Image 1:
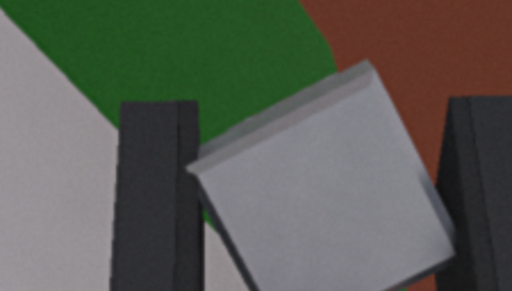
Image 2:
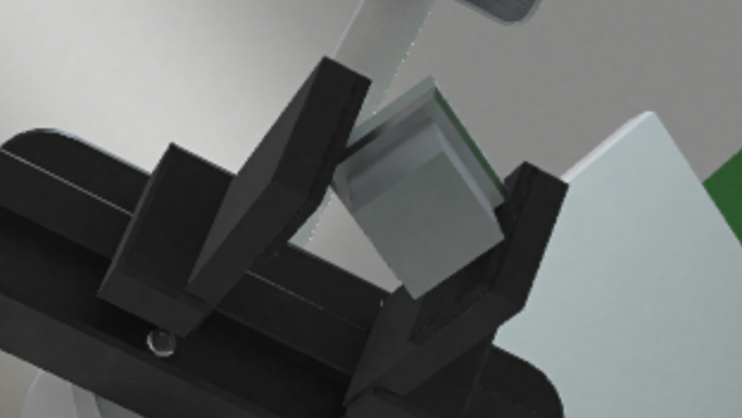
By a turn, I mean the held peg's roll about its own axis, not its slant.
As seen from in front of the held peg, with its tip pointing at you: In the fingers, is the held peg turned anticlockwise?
No
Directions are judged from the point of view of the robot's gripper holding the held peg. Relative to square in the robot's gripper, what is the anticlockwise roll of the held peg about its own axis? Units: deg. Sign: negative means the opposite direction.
26.8
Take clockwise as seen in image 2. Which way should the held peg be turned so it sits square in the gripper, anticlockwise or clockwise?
Anticlockwise
